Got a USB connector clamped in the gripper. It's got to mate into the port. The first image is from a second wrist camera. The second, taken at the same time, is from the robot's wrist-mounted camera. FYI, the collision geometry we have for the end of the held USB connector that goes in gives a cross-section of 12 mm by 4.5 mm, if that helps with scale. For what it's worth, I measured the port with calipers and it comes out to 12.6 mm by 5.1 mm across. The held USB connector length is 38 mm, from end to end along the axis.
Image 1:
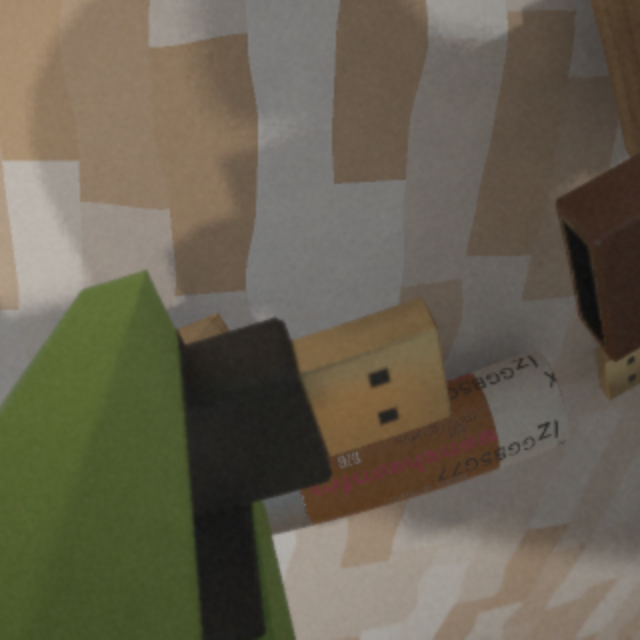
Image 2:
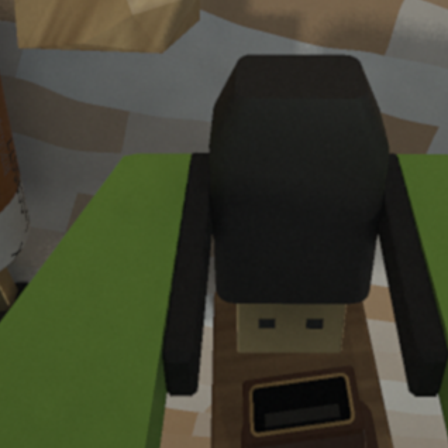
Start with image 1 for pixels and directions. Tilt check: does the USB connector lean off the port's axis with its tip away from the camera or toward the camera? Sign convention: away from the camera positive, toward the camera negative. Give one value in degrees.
6
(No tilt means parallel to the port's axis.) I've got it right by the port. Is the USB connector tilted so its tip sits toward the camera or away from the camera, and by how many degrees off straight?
Tip away from the camera, 6°
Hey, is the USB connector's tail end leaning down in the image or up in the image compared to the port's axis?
Up
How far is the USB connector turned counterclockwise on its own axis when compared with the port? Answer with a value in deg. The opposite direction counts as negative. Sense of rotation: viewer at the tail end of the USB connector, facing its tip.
-3
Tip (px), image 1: (438, 358)
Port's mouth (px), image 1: (585, 284)
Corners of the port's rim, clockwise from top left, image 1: (561, 217), (589, 246), (605, 348), (581, 316)
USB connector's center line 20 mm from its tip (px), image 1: (223, 426)
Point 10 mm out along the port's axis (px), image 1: (489, 335)
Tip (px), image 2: (288, 333)
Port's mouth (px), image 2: (300, 403)
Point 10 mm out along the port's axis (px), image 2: (292, 359)
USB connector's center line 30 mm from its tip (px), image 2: (297, 144)
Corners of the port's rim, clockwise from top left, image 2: (252, 388), (345, 375), (352, 419), (253, 434)
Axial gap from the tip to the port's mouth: 15.0 mm
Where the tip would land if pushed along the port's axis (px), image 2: (300, 402)
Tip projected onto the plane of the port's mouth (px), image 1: (584, 283)
